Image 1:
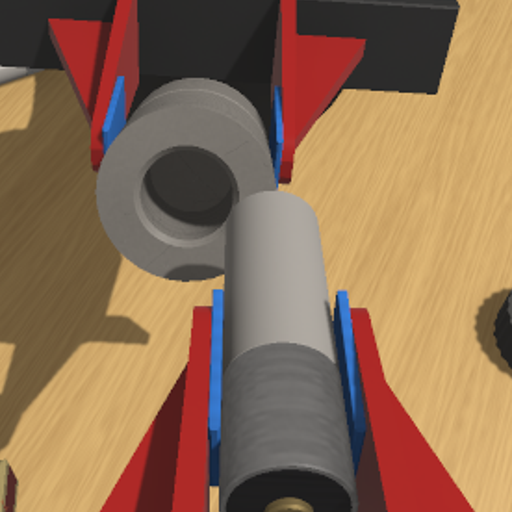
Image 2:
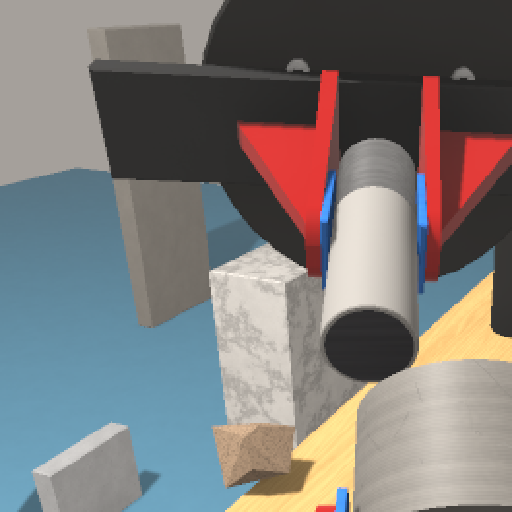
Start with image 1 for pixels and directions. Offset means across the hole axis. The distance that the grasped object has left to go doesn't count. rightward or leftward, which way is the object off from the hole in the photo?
rightward
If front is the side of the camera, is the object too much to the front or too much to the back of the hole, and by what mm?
Too much to the back, 1.0 mm.
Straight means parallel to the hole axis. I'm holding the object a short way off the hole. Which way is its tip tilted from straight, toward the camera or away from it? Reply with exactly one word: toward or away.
toward
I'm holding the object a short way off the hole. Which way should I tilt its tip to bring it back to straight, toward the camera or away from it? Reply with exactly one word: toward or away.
away
